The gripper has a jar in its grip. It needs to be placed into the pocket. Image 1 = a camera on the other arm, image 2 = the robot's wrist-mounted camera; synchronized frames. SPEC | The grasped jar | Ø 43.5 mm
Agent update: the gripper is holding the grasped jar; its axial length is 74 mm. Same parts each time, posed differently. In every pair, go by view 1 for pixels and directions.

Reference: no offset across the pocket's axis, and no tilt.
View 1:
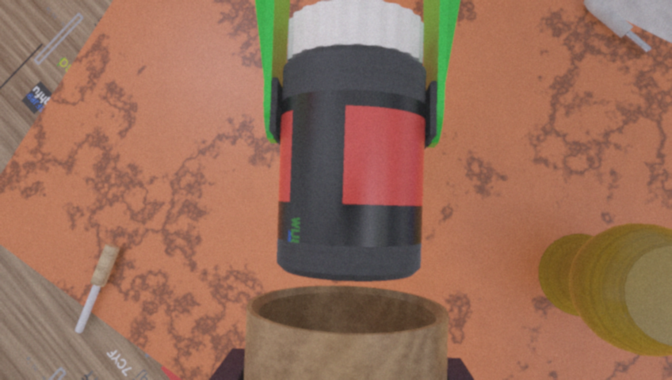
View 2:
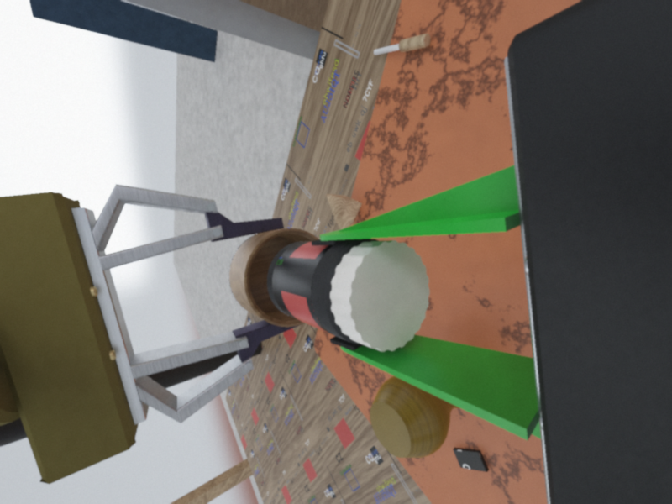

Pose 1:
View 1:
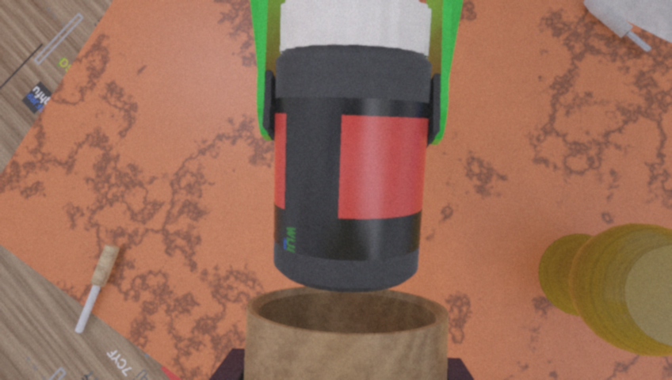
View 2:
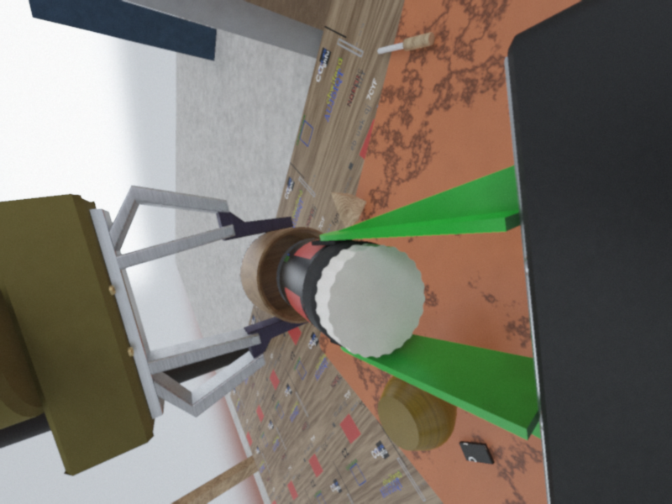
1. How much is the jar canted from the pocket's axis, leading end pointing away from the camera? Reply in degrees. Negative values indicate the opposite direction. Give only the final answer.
+10
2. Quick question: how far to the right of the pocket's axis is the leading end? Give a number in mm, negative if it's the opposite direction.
-1
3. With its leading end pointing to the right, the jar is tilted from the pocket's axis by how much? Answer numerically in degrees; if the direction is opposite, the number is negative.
0
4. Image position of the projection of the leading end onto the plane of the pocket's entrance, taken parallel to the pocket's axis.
[344, 304]
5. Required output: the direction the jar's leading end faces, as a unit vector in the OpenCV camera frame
[-0.03, 0.99, 0.16]

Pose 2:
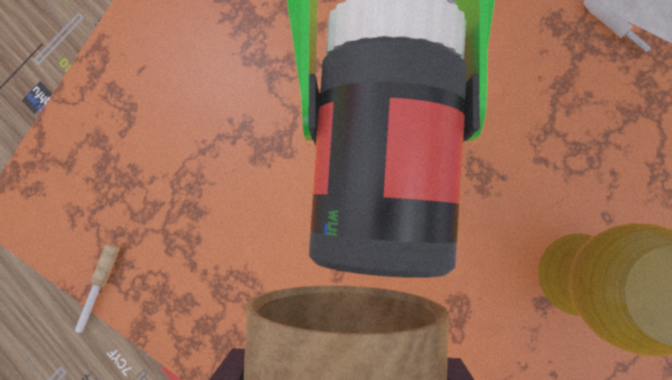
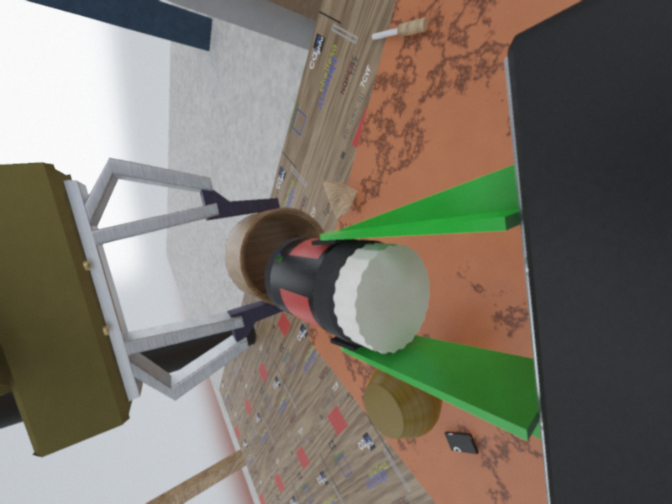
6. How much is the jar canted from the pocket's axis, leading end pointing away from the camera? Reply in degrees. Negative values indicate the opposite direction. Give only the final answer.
-1
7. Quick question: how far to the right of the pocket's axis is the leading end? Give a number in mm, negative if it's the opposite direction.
+10
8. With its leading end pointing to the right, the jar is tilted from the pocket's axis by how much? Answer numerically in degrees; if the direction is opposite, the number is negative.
-2
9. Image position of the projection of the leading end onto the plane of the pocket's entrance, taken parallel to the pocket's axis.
[379, 307]
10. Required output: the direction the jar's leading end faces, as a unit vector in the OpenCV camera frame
[-0.07, 1.00, -0.04]
